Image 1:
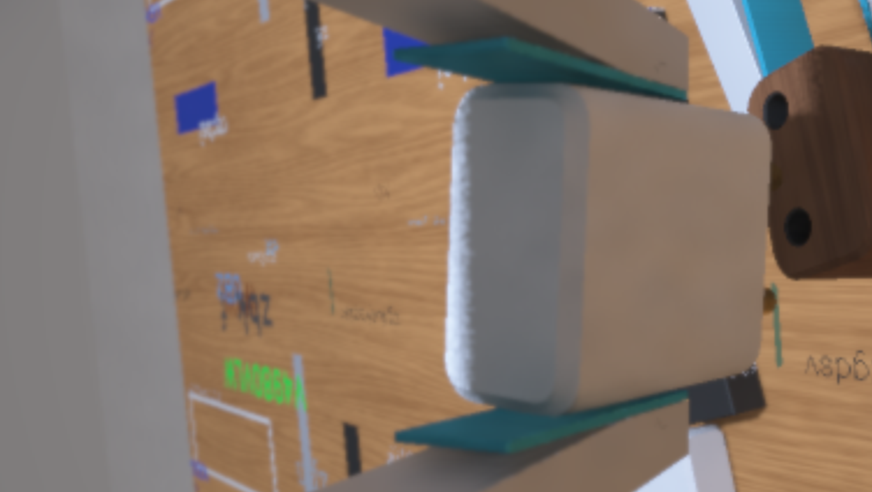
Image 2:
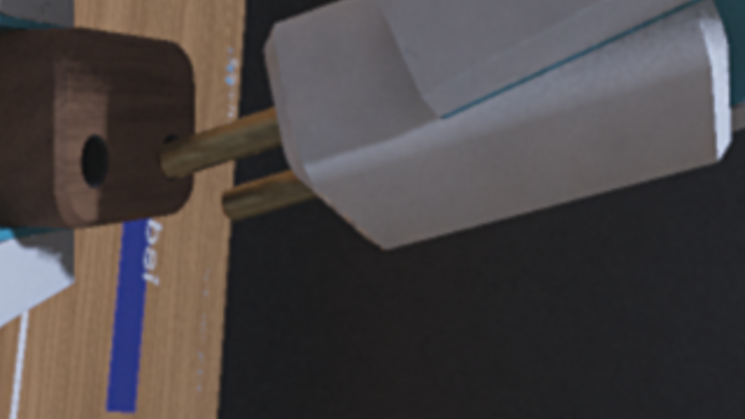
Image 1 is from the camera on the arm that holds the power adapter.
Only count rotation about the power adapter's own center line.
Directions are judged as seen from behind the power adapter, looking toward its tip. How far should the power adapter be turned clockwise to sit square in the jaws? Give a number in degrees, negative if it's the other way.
-4.1

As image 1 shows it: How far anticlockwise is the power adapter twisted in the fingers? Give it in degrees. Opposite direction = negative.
-4.1

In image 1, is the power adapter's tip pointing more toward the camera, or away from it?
away

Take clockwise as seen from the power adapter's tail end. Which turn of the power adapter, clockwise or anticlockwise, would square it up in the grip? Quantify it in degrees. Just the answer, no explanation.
4.1 degrees anticlockwise
